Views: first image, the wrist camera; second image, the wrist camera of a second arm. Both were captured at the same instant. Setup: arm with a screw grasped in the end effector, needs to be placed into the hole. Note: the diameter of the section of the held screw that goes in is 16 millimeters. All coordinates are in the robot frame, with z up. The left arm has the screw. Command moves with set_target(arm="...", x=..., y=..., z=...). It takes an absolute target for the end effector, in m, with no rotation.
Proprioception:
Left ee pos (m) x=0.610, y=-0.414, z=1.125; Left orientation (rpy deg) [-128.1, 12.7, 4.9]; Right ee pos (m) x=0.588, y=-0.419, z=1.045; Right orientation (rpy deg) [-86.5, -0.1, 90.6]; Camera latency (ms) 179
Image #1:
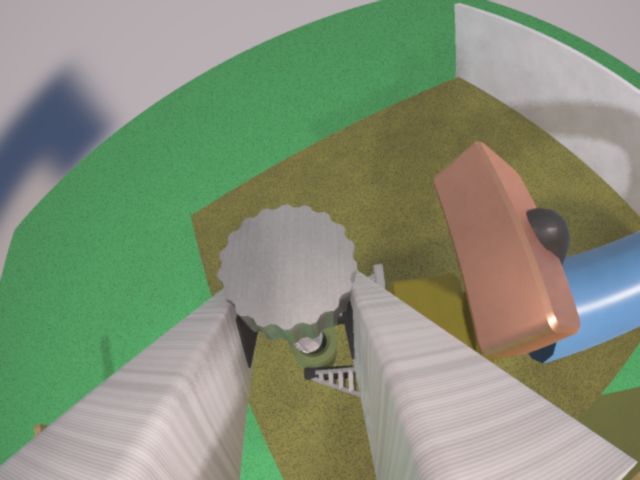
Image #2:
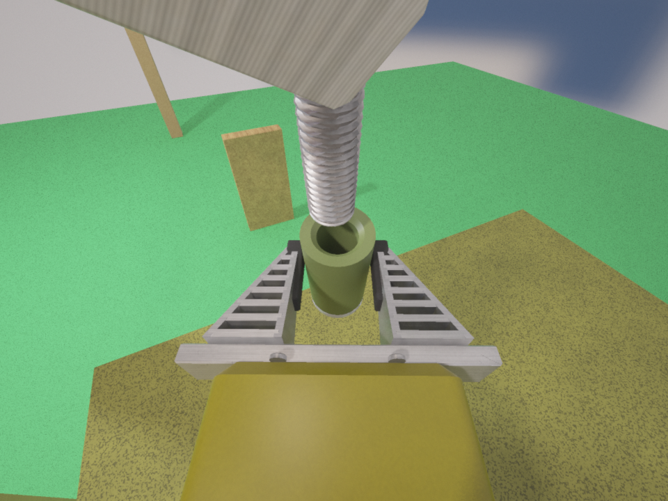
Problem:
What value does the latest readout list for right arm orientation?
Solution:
[-86.5, -0.1, 90.6]
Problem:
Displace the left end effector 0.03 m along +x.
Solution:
set_target(arm="left", x=0.640, y=-0.414, z=1.125)
